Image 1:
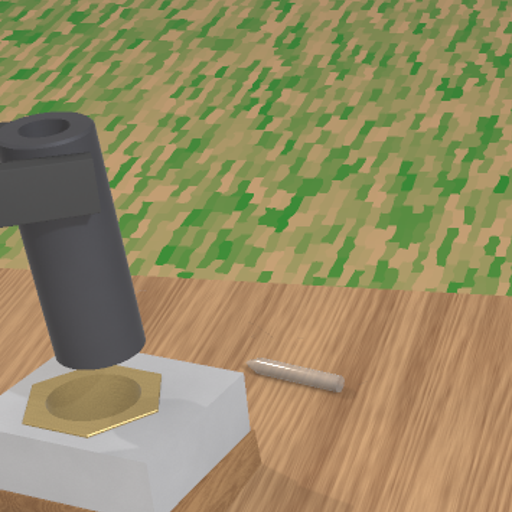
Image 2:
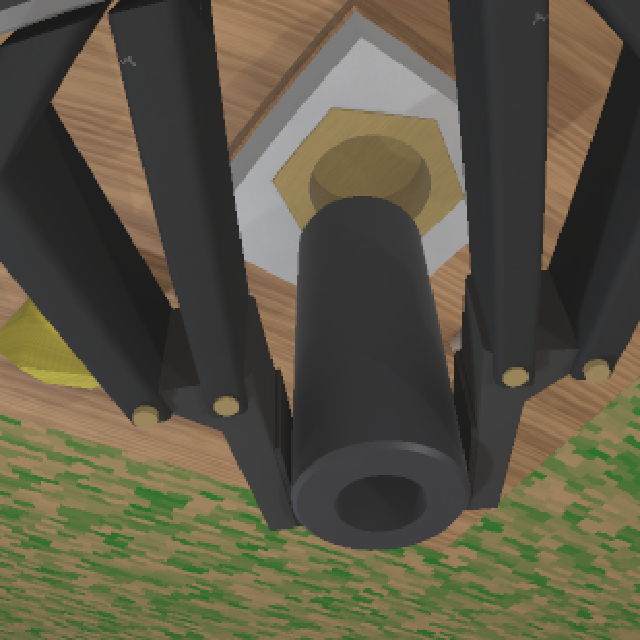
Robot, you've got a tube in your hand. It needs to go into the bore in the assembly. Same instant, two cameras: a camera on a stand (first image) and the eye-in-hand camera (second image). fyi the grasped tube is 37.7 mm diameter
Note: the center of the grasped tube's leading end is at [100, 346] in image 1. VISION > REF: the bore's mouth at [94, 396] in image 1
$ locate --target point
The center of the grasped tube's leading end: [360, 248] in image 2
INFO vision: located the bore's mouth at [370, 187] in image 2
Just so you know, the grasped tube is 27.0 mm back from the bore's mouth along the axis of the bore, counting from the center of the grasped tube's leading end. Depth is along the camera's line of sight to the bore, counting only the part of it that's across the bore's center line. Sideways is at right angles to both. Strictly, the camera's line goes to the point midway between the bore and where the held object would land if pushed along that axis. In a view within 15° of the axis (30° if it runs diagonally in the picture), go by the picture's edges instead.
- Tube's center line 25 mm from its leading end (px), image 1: [87, 296]
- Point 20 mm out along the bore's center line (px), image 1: [86, 357]
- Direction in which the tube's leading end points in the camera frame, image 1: [0.02, 0.85, 0.53]
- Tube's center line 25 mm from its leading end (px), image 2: [364, 293]
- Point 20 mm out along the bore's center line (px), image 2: [375, 218]
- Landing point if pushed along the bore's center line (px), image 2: [355, 204]
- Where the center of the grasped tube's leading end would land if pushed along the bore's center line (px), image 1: [110, 399]
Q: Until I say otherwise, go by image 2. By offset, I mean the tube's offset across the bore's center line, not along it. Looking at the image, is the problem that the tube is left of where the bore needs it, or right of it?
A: It's left of it.
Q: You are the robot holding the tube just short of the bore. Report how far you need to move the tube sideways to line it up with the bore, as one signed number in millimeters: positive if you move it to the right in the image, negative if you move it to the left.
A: +5.6 mm
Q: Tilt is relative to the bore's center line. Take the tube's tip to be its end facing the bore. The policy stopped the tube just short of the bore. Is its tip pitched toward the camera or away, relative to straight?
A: Its tip is pitched away from the camera.
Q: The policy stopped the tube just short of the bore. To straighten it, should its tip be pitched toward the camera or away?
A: Its tip should be pitched toward the camera.
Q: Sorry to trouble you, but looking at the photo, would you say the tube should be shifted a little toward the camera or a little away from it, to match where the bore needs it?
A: toward
